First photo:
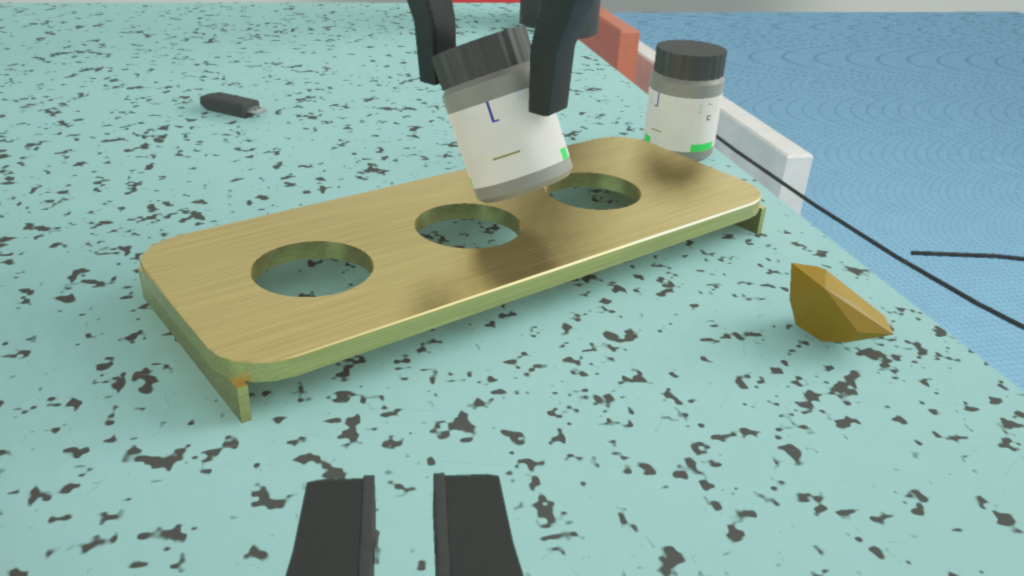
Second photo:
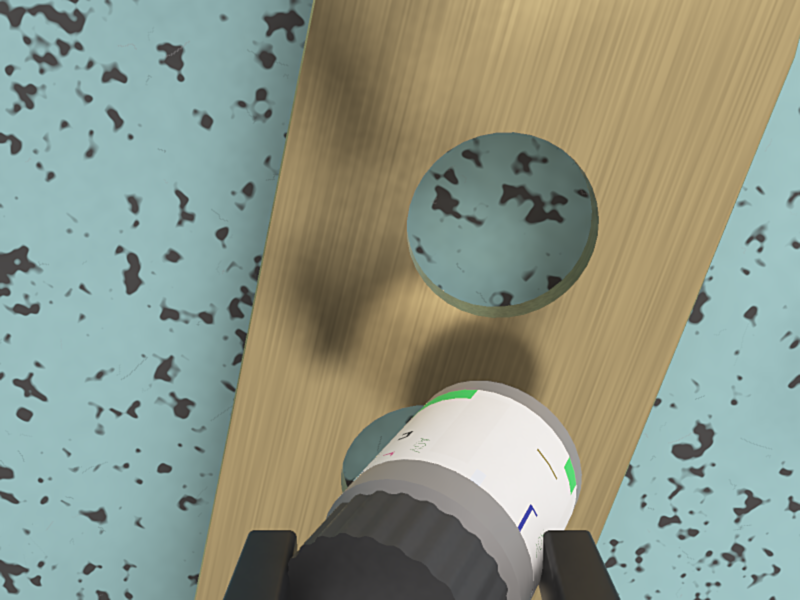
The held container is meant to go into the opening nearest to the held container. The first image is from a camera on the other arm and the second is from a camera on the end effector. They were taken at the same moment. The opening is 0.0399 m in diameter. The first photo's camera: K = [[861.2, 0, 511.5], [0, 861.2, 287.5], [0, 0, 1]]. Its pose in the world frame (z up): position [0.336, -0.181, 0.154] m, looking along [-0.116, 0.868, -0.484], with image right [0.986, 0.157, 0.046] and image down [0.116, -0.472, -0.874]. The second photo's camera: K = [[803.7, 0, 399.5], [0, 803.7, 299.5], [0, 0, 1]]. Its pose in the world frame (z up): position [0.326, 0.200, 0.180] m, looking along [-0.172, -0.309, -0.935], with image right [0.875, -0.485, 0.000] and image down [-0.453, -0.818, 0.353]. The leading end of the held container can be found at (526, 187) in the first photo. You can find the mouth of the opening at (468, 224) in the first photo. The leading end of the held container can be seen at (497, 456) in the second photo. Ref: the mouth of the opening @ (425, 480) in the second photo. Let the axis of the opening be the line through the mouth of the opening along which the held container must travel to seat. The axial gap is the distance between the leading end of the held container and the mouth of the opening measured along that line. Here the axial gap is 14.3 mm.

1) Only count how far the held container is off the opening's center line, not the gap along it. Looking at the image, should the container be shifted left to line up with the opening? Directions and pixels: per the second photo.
Yes
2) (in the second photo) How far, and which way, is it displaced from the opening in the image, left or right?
16.4 mm right
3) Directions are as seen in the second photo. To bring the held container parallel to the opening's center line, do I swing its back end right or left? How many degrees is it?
Right, 26 degrees
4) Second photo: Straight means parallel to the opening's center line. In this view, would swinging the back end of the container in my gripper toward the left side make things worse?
Yes
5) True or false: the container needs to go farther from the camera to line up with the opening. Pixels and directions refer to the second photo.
True
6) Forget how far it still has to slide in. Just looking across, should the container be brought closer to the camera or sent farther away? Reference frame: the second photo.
farther away
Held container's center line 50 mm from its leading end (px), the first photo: (482, 54)
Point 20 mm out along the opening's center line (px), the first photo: (469, 174)
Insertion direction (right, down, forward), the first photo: [-0.05, 0.87, 0.48]
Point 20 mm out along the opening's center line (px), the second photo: (428, 534)
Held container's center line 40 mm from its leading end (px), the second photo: (417, 573)
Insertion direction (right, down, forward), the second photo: [0.00, -0.35, 0.94]
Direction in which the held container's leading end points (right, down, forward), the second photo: [0.44, -0.33, 0.83]
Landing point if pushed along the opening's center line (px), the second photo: (490, 423)
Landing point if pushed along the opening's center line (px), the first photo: (524, 223)
